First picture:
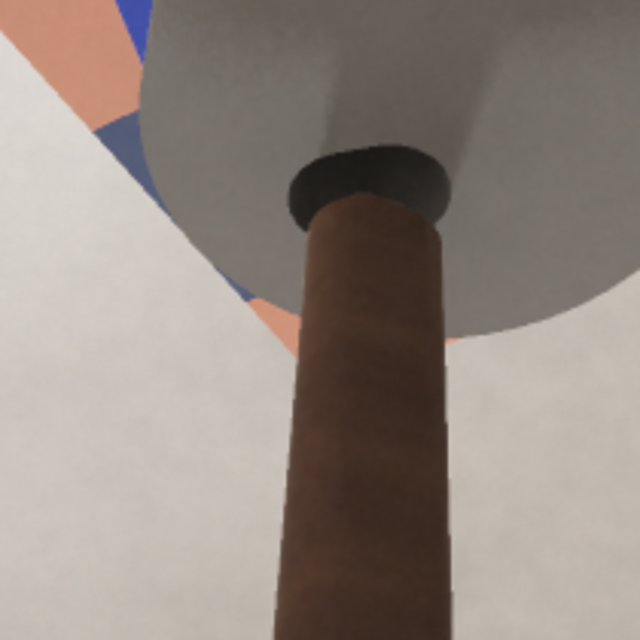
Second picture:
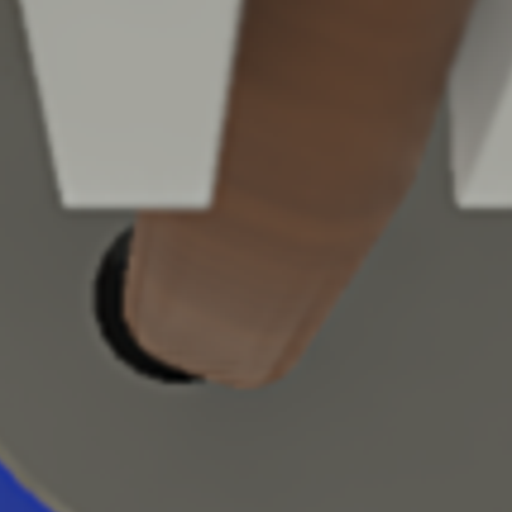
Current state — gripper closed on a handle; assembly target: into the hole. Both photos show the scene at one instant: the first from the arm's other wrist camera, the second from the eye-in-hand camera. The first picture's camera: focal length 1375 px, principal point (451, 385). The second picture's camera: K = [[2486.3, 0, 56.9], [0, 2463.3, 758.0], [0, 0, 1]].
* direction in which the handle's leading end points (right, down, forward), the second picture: [0.00, -0.01, 1.00]
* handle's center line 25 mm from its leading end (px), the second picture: (237, 259)
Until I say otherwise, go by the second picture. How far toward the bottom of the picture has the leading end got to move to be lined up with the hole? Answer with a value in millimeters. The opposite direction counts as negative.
-2.2
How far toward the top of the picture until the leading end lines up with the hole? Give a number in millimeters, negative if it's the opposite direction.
2.2
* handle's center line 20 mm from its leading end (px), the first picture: (372, 342)
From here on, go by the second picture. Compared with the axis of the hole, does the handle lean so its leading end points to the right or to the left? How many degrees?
2 deg right
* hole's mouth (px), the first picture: (369, 197)
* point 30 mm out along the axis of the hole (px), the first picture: (376, 408)
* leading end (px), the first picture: (376, 219)
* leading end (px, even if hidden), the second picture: (214, 320)
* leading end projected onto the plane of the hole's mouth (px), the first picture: (375, 212)
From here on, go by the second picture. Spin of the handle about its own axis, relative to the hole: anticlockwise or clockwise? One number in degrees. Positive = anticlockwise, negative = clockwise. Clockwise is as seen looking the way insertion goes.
-31
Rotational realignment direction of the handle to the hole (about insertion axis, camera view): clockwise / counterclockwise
counterclockwise
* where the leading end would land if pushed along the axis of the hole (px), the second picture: (212, 321)
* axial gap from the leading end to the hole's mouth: 1.2 mm
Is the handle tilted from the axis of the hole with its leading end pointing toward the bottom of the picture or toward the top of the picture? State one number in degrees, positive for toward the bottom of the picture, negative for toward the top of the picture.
5
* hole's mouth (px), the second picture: (206, 293)
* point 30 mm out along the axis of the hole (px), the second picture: (249, 252)
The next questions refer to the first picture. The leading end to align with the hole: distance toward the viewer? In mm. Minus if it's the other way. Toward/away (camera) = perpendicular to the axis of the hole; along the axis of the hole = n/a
2.2
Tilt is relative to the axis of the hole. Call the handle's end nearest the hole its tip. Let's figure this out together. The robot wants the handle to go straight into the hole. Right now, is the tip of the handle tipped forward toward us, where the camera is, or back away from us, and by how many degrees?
Back away from us, 5 degrees.
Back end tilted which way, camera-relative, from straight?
Toward the camera.
